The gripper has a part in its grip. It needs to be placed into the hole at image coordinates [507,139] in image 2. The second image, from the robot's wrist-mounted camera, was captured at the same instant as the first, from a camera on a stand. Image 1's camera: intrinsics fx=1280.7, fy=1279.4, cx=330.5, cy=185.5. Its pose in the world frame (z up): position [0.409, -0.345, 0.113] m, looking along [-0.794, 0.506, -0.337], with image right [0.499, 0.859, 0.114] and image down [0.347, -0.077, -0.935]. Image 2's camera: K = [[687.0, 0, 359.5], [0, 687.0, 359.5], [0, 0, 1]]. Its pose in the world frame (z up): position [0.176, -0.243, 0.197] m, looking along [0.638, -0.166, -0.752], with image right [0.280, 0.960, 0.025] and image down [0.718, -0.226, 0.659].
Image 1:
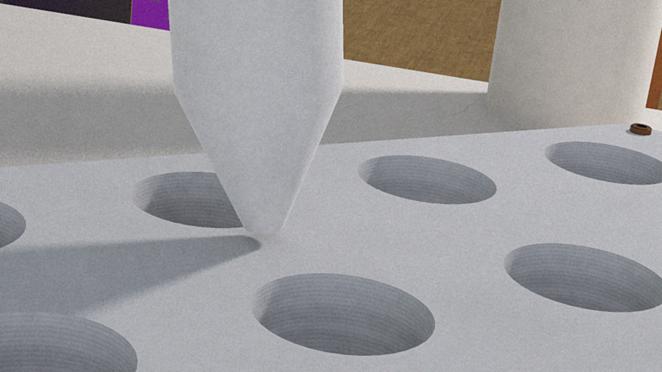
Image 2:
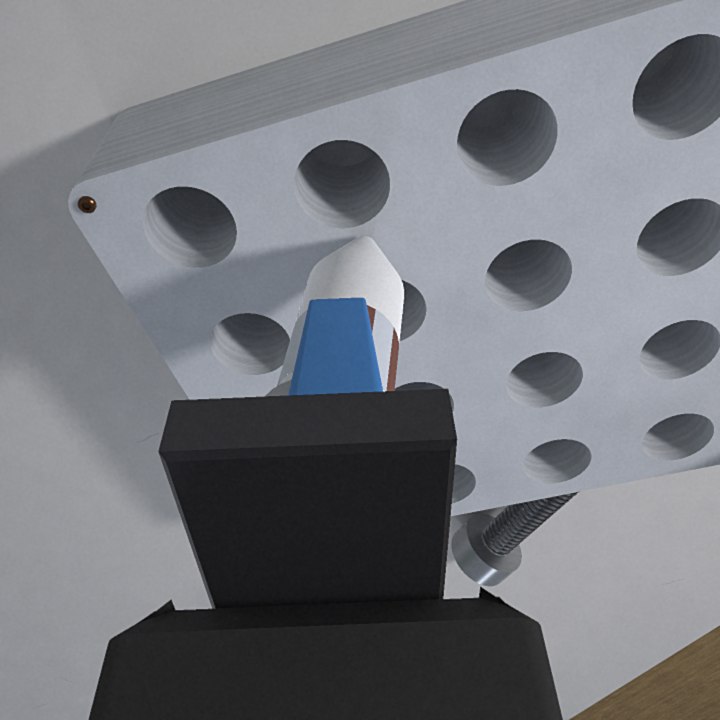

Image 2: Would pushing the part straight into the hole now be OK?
Not yet. Swing the part's back end 7 deg right, pivoting on its tip. Shift the part 38.5 mm right and 17.0 mm to the near side. Then slide it straight in.
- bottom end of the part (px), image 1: (264, 225)
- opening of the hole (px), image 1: (427, 178)
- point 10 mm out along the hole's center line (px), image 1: (435, 120)
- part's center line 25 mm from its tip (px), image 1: (257, 51)
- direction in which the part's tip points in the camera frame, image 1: [0.01, 0.93, 0.37]
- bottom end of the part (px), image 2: (364, 245)
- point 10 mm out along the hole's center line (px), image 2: (515, 158)
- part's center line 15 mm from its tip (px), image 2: (357, 279)
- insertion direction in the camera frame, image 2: [-0.03, -0.66, 0.75]
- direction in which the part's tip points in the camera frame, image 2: [0.11, -0.66, 0.75]
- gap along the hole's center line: 2.0 mm
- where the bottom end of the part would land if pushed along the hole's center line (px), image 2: (364, 241)
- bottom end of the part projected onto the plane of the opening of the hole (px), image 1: (262, 239)
